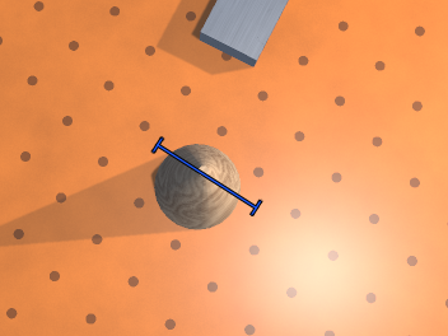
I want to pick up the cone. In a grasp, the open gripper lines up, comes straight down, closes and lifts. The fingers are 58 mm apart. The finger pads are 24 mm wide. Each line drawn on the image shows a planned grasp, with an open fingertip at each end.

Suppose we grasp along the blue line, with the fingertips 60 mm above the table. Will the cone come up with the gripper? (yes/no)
yes
